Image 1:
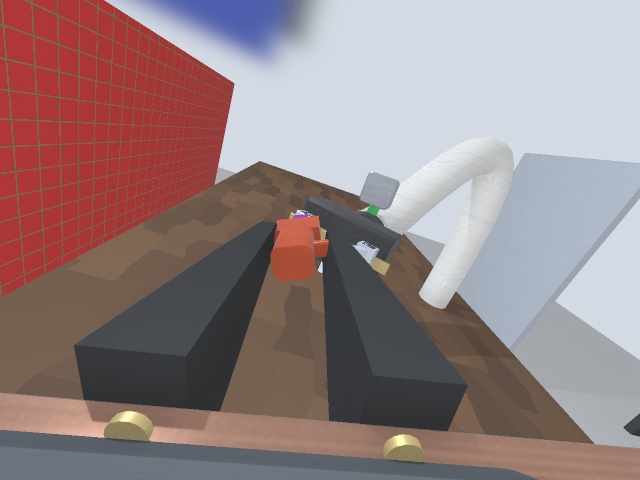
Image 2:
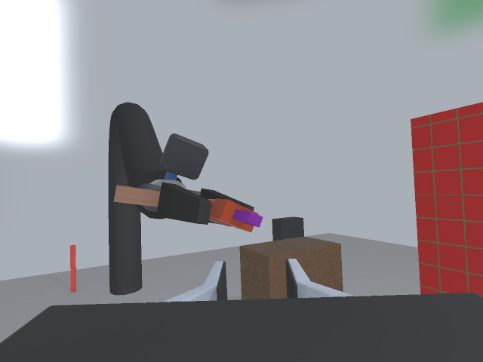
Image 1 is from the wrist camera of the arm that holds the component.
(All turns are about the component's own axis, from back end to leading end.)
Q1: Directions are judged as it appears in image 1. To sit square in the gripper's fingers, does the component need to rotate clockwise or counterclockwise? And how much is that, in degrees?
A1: Clockwise, 15 deg
